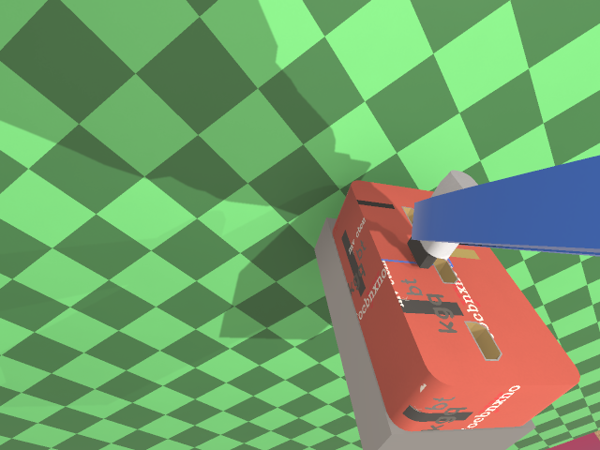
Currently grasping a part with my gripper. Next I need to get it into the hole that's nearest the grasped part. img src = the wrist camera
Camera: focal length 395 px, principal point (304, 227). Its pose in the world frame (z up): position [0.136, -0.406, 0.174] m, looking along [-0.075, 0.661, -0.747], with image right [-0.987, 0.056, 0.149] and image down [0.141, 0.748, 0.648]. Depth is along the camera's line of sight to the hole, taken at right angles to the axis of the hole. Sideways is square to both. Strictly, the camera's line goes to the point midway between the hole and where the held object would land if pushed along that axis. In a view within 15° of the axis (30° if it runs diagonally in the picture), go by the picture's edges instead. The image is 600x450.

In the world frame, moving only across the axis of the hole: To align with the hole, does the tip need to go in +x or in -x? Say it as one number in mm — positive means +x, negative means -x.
-10
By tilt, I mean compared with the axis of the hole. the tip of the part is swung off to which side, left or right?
left
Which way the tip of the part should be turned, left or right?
It should be turned to the right.
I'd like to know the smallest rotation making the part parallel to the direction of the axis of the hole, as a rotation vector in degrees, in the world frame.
[0, 0, 3]
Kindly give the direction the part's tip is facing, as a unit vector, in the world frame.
[0.37, 0.93, 0.00]
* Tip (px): (419, 256)
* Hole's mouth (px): (444, 269)
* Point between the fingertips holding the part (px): (438, 224)
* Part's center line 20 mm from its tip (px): (444, 220)
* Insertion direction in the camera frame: [-0.26, 0.75, 0.60]
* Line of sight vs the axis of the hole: 56 deg
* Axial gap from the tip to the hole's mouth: 2 mm
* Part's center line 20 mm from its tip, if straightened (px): (441, 220)
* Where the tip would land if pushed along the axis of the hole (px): (417, 259)
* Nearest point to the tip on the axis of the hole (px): (446, 266)
